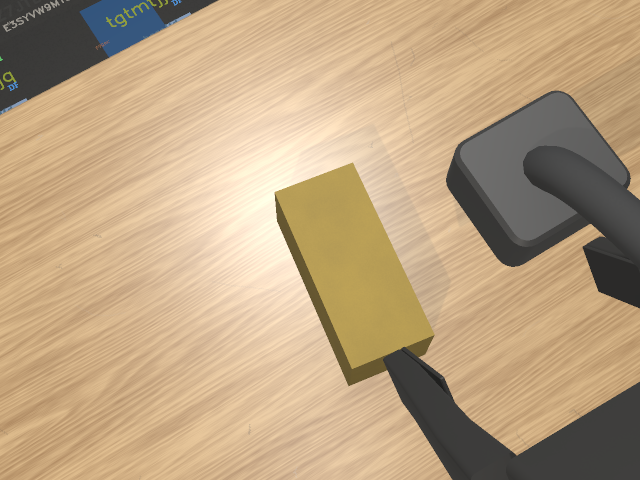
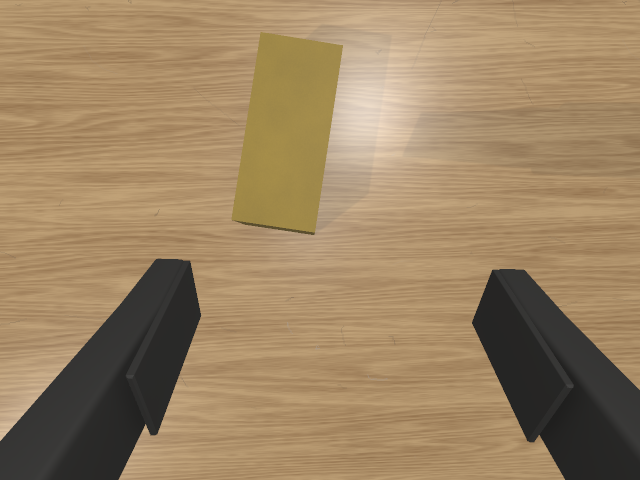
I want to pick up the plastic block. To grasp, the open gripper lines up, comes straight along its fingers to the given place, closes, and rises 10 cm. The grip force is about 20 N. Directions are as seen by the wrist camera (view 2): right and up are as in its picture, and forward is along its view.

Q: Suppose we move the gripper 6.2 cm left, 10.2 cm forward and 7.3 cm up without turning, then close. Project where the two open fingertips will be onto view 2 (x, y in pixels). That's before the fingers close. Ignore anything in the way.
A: (151, 145) and (306, 151)

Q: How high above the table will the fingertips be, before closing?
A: 3.6 cm

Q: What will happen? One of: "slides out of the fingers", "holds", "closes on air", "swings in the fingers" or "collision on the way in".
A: collision on the way in

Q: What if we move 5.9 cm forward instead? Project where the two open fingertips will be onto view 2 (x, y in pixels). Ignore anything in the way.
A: (237, 272) and (428, 278)

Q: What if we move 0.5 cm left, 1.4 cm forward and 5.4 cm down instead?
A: (196, 431) and (451, 435)
